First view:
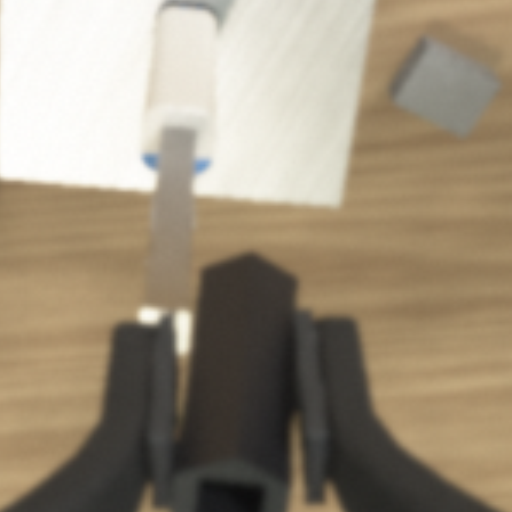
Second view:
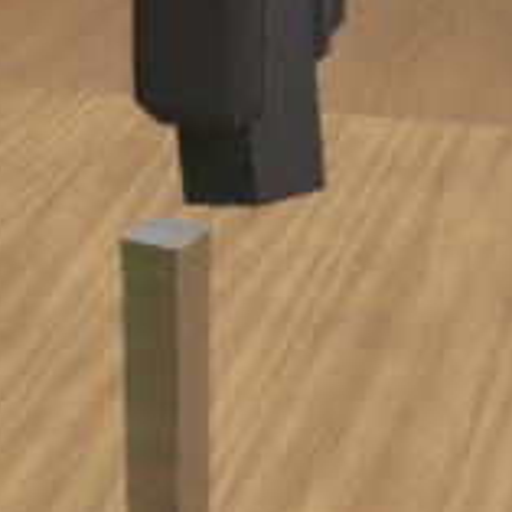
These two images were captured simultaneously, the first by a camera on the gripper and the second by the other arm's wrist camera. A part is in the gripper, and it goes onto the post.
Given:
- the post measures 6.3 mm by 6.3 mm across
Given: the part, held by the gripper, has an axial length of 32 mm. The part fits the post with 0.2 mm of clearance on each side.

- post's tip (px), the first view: (164, 331)
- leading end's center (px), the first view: (246, 292)
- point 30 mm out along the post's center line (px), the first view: (153, 485)
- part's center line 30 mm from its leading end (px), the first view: (231, 487)
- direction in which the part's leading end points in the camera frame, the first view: [0.06, -0.57, 0.82]
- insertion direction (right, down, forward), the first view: [-0.02, -0.45, 0.89]
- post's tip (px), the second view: (166, 232)
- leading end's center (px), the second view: (252, 188)
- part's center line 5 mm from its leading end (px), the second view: (246, 129)
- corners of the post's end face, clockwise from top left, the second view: (118, 238), (152, 214), (213, 226), (180, 250)
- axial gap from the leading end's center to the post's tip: 0.99 cm
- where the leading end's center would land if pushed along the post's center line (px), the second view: (251, 297)
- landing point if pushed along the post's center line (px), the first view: (245, 250)
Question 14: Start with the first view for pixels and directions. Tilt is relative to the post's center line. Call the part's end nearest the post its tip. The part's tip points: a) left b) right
b
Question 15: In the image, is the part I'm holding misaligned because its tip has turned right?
Yes
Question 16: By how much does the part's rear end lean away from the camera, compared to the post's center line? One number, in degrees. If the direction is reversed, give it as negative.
8
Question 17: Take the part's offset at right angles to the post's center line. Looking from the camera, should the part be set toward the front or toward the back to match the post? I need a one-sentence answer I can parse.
It should be set toward the back.
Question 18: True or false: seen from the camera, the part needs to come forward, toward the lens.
False
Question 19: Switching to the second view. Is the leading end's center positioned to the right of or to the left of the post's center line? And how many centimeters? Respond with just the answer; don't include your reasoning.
right, 0.75 cm
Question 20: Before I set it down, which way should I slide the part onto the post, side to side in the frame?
Left
